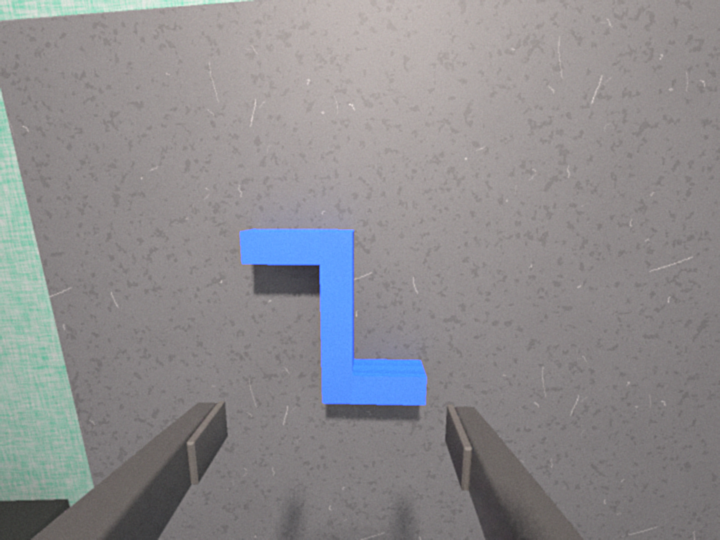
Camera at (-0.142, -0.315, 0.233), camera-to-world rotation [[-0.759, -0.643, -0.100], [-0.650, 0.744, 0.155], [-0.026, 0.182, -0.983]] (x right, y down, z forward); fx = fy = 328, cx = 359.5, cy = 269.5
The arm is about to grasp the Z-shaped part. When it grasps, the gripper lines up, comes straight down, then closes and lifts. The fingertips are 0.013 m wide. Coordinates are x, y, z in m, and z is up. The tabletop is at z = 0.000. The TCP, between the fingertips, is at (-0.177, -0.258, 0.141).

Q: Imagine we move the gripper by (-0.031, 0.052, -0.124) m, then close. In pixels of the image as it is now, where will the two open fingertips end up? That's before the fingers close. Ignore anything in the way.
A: (291, 384) and (386, 386)

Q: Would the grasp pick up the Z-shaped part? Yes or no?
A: No
